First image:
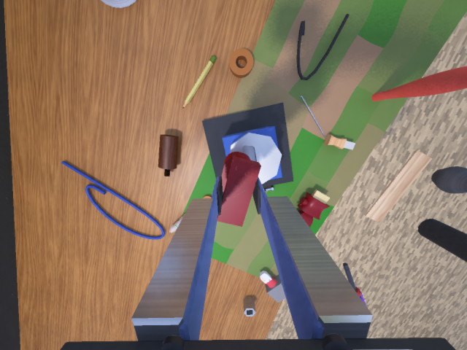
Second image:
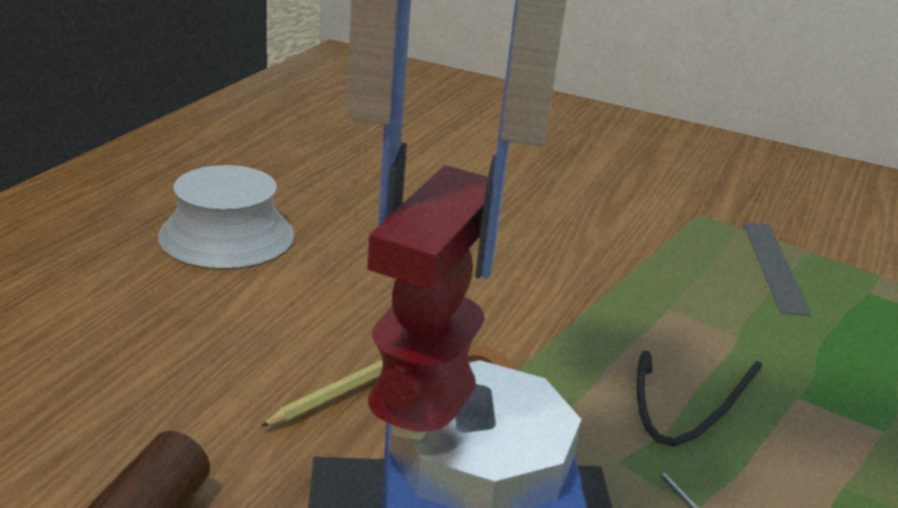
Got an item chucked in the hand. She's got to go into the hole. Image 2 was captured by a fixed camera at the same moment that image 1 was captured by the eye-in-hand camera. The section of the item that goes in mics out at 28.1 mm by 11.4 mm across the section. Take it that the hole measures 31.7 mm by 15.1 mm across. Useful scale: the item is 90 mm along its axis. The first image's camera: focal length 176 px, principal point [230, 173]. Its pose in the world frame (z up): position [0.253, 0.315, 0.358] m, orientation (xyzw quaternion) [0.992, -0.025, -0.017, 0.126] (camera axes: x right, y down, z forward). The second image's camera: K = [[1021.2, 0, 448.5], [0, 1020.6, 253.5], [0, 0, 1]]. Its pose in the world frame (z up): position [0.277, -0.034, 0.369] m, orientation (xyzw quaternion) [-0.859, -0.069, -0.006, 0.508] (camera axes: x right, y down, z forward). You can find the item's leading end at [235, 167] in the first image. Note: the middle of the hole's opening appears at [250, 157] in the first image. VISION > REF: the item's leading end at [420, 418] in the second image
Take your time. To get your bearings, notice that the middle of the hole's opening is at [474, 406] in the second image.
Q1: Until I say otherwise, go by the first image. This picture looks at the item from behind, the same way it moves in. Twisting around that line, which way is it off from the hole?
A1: Clockwise.
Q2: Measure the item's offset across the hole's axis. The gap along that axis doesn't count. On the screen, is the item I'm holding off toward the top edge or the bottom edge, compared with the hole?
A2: bottom
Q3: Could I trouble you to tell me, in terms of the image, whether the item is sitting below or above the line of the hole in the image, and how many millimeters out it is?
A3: Below, 13.3 mm
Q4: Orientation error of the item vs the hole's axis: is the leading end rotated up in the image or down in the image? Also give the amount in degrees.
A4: 2° up
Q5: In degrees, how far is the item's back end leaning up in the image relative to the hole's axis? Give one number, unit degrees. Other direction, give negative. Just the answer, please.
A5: -2
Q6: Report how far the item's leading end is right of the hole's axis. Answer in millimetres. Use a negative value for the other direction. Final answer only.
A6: -18.3
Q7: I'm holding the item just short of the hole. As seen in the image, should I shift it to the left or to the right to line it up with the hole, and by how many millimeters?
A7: To the right, 18.3 mm
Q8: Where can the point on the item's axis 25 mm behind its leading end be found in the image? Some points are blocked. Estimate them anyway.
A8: [236, 172]
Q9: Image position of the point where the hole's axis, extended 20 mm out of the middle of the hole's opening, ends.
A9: [251, 159]
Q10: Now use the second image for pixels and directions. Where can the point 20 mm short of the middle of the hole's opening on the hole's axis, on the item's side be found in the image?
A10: [479, 363]
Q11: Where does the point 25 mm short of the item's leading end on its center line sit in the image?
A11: [425, 364]
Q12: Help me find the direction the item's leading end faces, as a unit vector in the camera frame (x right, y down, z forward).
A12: [-0.09, 0.85, 0.52]
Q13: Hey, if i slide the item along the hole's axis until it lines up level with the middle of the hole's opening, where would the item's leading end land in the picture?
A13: [420, 419]
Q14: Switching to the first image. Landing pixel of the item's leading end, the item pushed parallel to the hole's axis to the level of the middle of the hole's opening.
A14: [235, 167]
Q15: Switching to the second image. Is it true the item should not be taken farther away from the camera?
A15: No
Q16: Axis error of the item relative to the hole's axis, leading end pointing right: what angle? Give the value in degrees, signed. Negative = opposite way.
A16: -1
